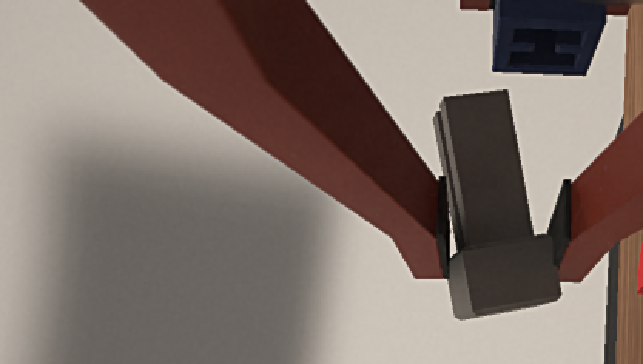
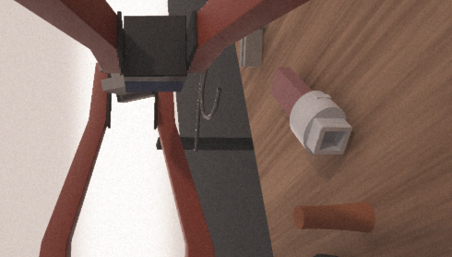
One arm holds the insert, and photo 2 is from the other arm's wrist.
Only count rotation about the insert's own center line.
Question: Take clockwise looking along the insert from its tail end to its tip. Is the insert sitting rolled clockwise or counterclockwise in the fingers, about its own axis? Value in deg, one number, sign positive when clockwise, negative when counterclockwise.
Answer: 13
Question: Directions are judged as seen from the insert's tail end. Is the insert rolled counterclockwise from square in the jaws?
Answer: no
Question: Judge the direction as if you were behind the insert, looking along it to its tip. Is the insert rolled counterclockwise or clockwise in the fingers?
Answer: clockwise
